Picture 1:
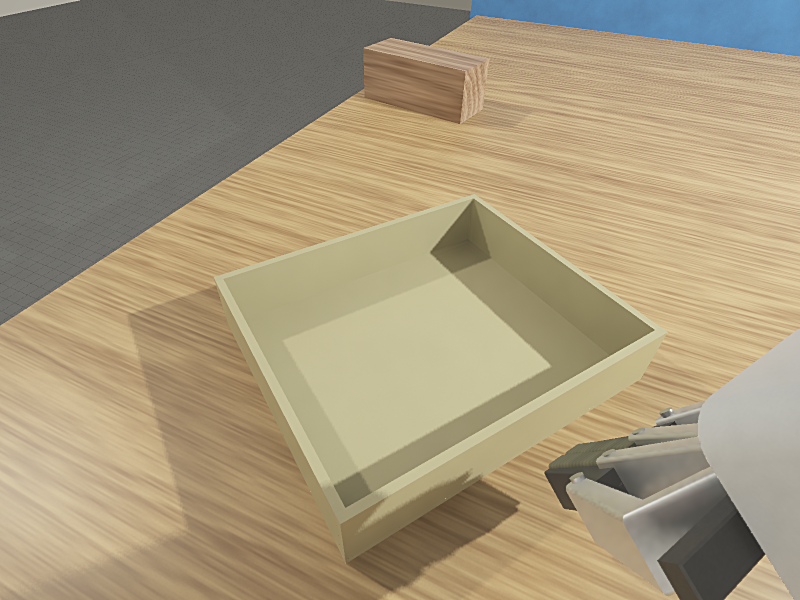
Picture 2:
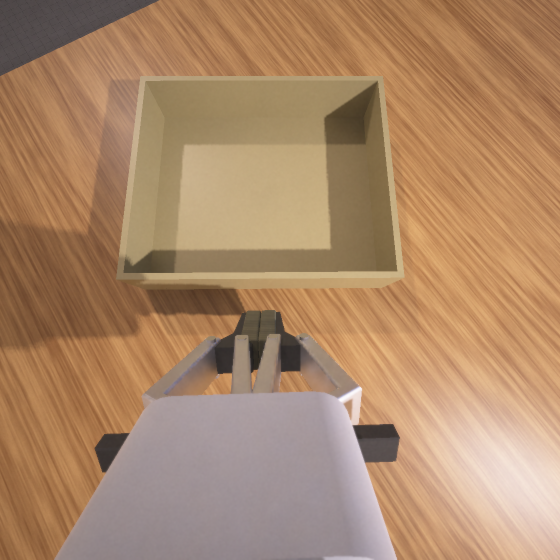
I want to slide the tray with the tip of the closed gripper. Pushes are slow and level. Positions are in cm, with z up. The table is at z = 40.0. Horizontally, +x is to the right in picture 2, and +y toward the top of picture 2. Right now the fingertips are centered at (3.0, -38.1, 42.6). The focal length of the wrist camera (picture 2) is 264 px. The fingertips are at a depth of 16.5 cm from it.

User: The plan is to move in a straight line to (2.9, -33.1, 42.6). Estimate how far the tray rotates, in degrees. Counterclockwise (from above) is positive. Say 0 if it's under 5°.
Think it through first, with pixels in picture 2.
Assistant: The push goes from (261, 323) to (262, 246).
In picture 2, it goes mostly up.
The center of mass is at (263, 189). Projected to the push's height, it's at (262, 177).
The push's line passes through the center of mass.
Pushing up, through the center of mass, slides it with almost no turn.
Answer: 0
